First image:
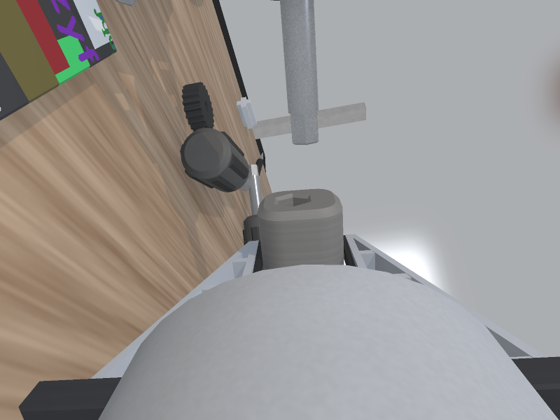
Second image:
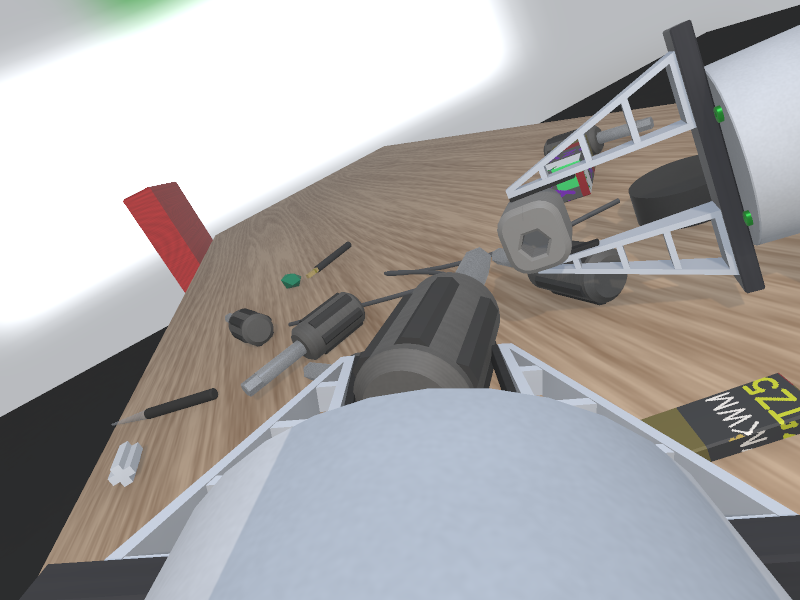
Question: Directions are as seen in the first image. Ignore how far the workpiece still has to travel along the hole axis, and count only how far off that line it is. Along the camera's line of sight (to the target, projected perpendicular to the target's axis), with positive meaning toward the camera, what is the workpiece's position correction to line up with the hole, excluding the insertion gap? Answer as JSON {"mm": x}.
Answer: {"mm": 17.0}
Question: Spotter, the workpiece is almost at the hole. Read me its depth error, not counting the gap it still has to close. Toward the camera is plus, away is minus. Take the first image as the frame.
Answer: -17.0 mm
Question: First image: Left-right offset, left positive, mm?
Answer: -5.2 mm
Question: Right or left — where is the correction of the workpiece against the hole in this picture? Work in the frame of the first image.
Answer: Left
